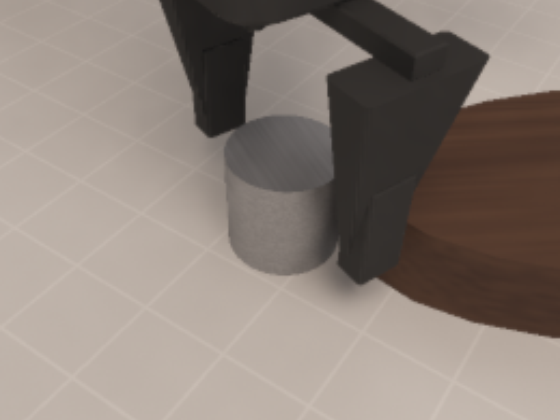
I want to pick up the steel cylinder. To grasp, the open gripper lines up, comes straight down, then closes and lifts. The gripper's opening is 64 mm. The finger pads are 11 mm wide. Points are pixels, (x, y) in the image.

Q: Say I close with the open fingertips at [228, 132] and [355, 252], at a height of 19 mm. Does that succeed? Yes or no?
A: Yes
